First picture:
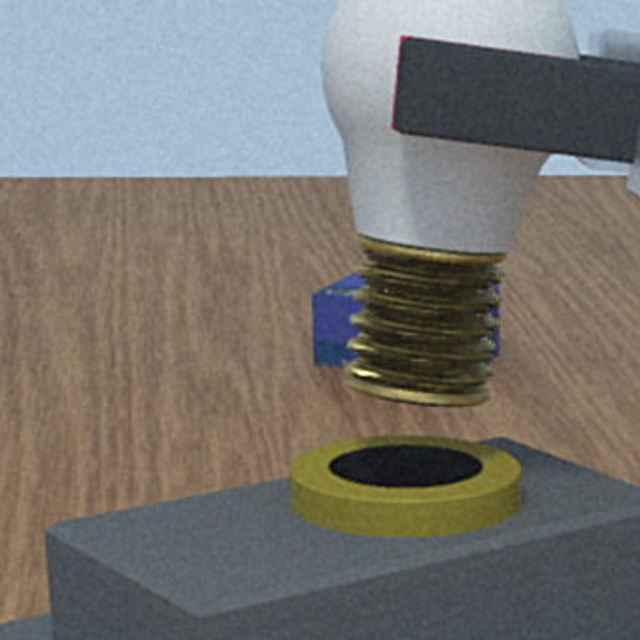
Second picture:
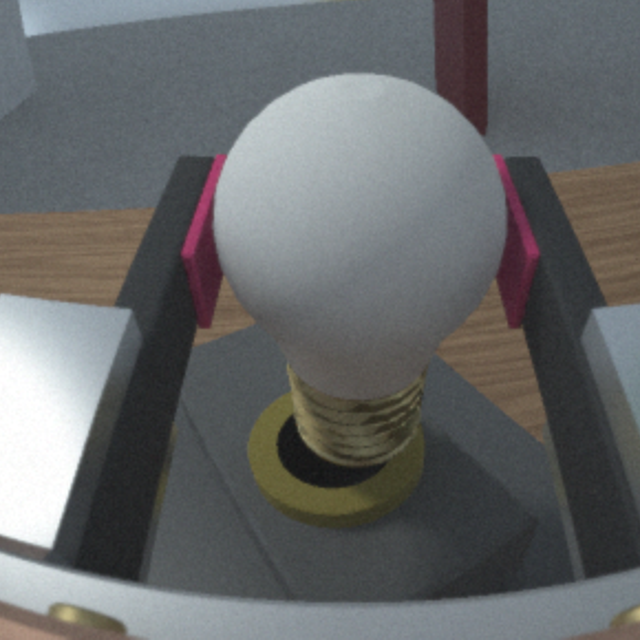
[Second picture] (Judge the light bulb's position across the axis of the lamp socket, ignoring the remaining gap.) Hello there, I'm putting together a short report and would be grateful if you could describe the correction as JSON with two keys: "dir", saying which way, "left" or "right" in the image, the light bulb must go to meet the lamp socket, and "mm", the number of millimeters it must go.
{"dir": "left", "mm": 5.3}
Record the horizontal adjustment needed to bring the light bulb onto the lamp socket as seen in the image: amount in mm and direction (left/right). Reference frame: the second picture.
5.3 mm left
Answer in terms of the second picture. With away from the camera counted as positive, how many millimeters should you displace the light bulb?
2.9 mm
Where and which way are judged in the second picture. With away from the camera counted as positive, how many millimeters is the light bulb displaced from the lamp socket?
-2.9 mm
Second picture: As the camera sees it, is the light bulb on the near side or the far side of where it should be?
the near side
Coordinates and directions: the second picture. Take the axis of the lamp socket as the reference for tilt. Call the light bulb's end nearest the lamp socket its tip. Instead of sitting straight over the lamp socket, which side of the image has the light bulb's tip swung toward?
Left
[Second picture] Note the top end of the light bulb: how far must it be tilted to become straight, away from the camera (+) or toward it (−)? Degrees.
7°
